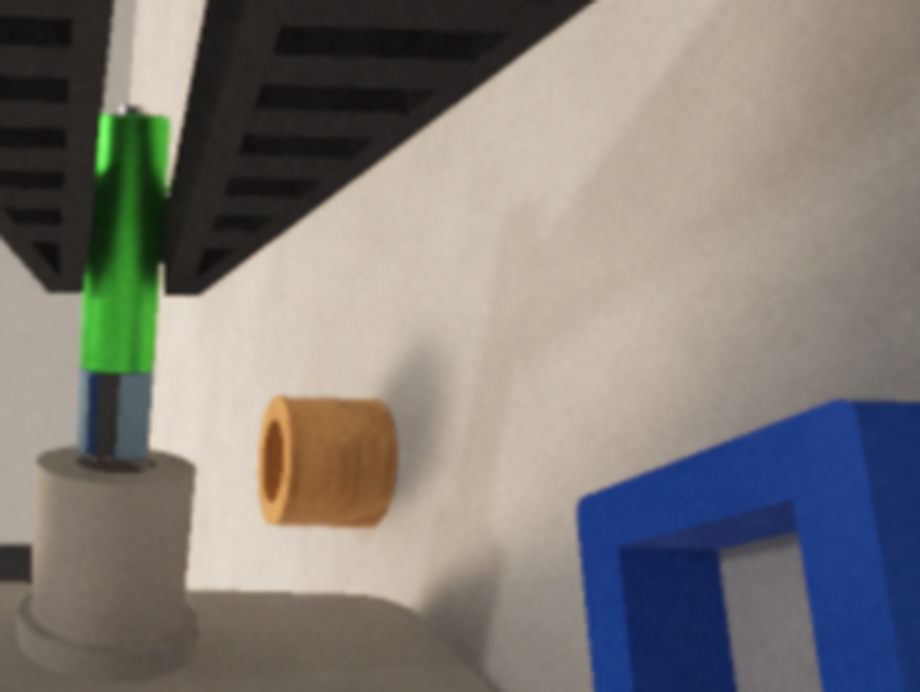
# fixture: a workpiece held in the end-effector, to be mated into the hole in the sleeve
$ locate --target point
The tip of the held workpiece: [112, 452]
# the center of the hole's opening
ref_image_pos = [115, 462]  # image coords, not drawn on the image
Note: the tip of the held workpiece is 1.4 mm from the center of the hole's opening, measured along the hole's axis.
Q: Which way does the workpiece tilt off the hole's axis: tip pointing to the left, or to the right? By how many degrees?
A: 0.0°

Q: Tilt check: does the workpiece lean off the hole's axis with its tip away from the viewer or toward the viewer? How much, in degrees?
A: 0.0°

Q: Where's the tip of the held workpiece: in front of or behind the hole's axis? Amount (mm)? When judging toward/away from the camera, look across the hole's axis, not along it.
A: 0 mm

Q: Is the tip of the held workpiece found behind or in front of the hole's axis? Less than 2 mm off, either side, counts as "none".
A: none

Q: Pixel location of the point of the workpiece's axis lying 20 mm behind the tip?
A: [120, 308]

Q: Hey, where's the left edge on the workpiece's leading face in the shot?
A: [77, 450]

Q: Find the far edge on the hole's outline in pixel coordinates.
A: [116, 453]

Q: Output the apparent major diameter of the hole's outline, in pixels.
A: 81 px

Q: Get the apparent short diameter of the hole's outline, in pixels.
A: 20 px

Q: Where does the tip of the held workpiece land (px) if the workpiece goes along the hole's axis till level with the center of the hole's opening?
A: [112, 461]

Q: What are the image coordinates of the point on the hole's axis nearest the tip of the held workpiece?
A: [116, 453]

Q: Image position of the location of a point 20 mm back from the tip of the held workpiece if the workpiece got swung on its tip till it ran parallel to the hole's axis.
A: [120, 308]
